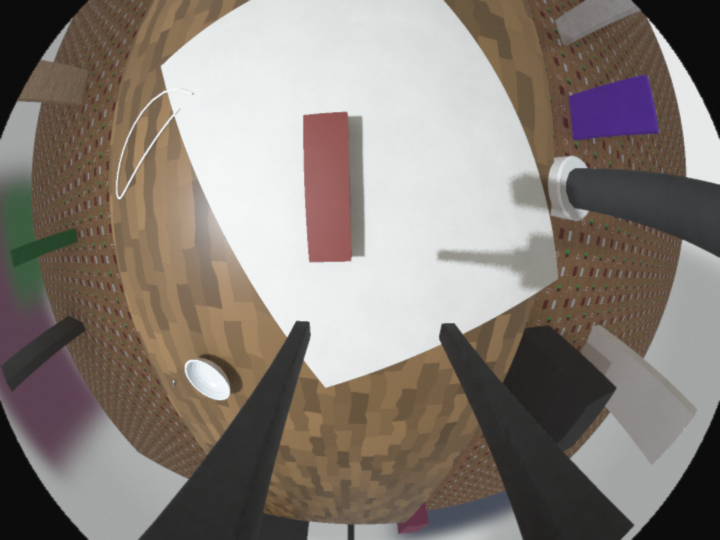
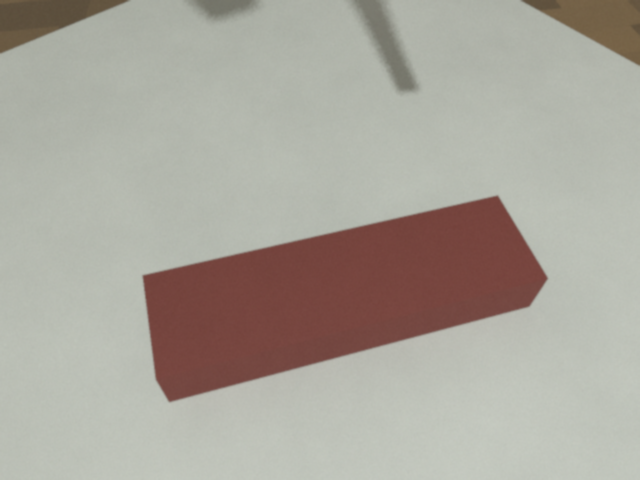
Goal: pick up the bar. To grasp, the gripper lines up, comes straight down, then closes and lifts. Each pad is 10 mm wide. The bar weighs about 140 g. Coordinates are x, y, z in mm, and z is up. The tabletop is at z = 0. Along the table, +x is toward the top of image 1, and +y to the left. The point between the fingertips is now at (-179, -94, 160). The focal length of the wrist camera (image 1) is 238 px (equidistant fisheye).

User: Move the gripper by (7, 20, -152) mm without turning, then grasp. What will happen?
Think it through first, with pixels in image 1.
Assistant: Open fingertips: (318, 245) and (377, 247)
Their height above the table: 8 mm
Way in: a finger hits the bar at (316, 244).
Answer: A finger hits the bar on the way in.

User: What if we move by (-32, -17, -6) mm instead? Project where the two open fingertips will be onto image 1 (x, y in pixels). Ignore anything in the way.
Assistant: (348, 371) and (454, 368)

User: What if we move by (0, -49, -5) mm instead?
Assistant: (412, 323) and (514, 319)
